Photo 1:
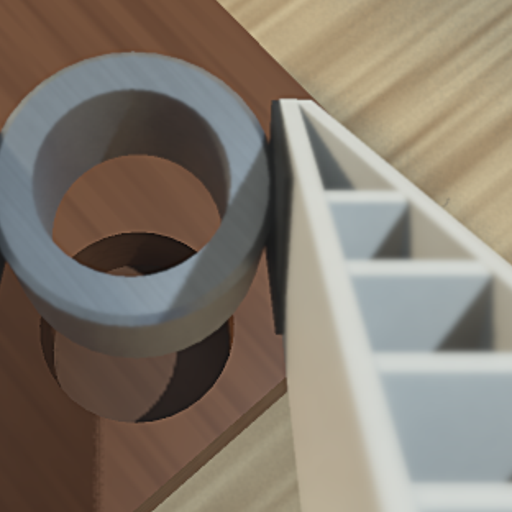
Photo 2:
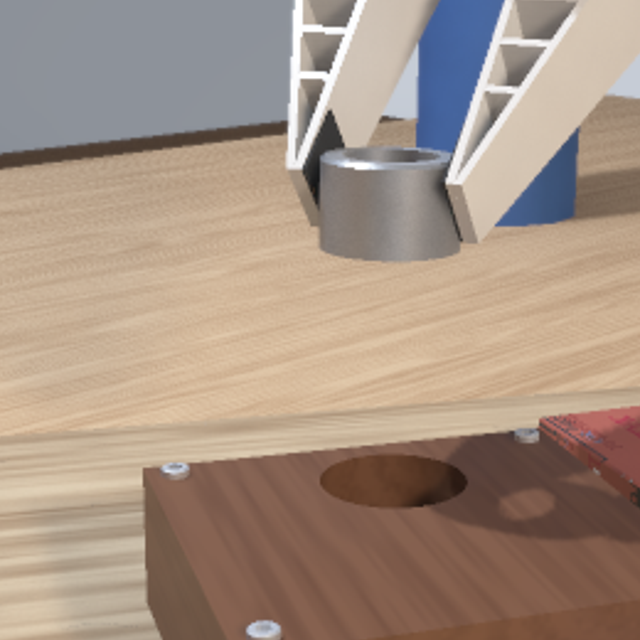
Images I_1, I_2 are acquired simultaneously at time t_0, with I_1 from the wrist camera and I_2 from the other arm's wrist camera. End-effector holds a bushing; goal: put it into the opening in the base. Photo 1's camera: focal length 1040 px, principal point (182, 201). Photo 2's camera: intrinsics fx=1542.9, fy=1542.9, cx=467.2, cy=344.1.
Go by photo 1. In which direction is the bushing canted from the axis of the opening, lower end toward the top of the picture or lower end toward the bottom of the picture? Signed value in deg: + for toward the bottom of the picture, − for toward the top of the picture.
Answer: -1
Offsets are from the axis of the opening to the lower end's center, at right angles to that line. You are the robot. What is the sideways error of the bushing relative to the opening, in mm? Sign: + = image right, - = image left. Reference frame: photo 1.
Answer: +2.0 mm
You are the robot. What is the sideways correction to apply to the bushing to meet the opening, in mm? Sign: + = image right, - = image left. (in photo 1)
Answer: -2.0 mm
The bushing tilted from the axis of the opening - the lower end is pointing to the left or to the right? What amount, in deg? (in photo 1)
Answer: 1° left
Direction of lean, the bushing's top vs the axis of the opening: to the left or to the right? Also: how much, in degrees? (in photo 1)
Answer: 1° right
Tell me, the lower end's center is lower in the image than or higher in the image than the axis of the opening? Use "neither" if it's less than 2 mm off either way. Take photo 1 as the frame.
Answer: neither
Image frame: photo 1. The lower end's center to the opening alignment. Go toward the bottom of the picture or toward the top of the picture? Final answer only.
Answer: Up
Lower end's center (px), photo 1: (137, 234)
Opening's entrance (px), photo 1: (137, 324)
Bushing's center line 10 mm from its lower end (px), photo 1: (134, 205)
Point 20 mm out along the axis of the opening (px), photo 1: (130, 290)
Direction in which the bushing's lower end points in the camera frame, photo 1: [-0.01, 0.31, 0.95]
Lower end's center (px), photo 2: (390, 247)
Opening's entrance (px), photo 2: (393, 480)
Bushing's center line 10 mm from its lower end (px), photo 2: (390, 195)
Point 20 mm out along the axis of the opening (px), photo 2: (395, 384)
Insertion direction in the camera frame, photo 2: [-0.03, 0.96, 0.28]
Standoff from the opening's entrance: 46.9 mm
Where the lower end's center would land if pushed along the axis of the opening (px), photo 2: (386, 477)
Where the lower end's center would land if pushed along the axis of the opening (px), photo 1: (149, 329)
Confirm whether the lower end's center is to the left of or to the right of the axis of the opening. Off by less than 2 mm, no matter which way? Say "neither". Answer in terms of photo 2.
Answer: neither
